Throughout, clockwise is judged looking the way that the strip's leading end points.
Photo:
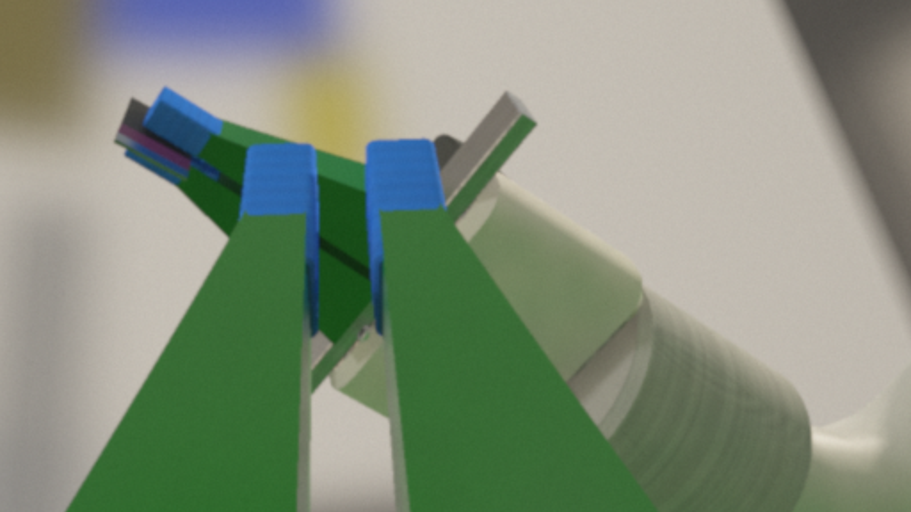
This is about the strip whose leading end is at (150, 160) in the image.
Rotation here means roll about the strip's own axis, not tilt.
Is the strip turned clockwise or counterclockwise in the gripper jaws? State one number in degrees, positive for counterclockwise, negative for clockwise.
-2
